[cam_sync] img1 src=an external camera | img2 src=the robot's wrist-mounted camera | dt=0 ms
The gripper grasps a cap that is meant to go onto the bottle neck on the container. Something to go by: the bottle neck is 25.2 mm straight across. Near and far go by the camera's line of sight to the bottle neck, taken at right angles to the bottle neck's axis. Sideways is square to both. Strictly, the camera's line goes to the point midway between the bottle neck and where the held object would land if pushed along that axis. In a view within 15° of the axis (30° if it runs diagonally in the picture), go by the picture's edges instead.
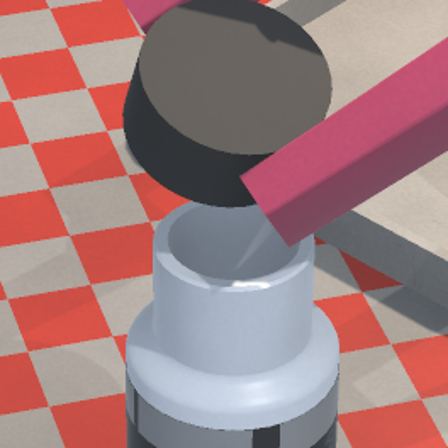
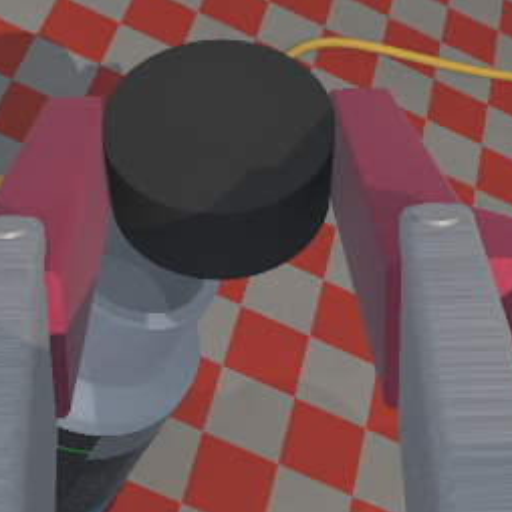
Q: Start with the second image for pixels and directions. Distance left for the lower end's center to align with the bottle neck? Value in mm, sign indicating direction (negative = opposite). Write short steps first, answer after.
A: Lower end at (220, 191), bottle neck at (139, 251)
Gap along the axis ≈ 17.3 mm
Pushed straight on, it lands at (177, 261)
Its miss has a component of 38.0 px right
Scale that way ≈ 6.95 px/mm
Offset = 38.0 / 6.95 = 5.5 mm
Answer: 5.5
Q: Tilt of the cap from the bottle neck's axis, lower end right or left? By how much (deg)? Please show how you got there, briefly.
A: Lower end at (220, 191)
10 mm back along its center line: (218, 142)
If it were straight, that would be at (247, 145)
The difference has a component of 26.6 px left
At about 7.77 px/mm, that's 26.6 / 7.77 = 3.4 mm
Its back end leans asin(3.4 / 10) = 20° that way, so its lower end points right
Answer: right, 20°
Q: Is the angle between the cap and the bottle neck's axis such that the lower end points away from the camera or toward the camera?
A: away
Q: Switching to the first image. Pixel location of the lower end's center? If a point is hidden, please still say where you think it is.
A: (216, 129)
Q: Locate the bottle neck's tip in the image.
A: (233, 239)
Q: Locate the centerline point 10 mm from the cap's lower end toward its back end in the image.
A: (230, 90)
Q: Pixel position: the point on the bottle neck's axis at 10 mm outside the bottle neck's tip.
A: (234, 187)
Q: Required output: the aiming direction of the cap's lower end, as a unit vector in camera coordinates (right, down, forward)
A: [-0.16, 0.58, 0.80]
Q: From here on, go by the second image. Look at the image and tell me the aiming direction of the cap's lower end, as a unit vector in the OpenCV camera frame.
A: [0.02, 0.63, 0.78]
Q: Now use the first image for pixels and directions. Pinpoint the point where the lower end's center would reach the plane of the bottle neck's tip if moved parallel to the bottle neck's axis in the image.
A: (215, 219)
